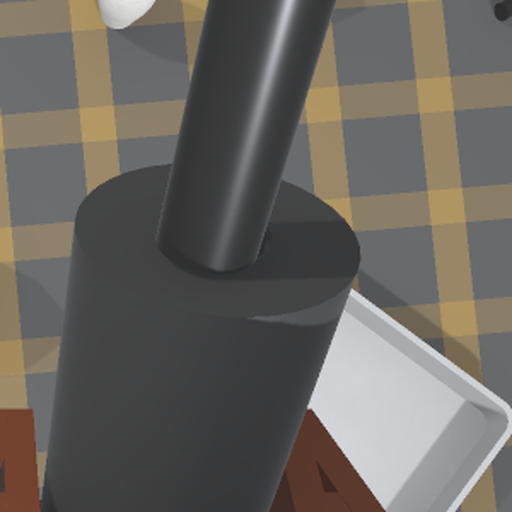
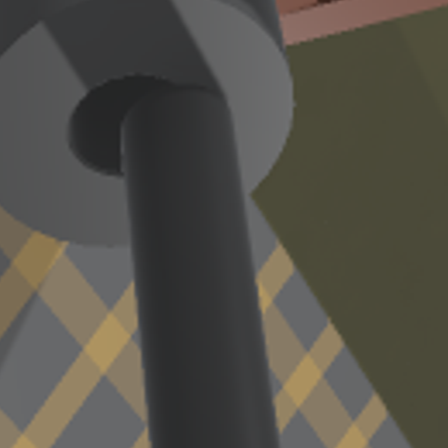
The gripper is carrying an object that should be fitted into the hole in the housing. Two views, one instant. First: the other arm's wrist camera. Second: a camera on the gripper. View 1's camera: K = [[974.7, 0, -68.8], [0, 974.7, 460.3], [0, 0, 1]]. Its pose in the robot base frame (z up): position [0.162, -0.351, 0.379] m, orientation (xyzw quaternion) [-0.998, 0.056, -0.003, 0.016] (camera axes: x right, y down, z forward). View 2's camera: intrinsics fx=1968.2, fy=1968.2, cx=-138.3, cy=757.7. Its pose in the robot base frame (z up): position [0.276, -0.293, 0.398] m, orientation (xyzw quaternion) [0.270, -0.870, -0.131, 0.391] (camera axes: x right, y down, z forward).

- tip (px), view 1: [206, 245]
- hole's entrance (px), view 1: [214, 232]
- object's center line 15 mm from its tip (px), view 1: [262, 33]
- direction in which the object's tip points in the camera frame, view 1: [-0.03, 0.71, 0.70]
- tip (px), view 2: [176, 130]
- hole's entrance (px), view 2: [130, 126]
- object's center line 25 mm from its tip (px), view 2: [211, 418]
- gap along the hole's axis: 0.6 mm
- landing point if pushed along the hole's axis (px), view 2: [175, 124]
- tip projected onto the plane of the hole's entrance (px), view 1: [204, 252]
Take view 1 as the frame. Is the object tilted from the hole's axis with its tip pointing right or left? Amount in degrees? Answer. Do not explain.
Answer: left, 1 degree
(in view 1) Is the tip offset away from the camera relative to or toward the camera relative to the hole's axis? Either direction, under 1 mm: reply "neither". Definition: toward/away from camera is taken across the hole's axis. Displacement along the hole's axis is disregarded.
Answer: toward
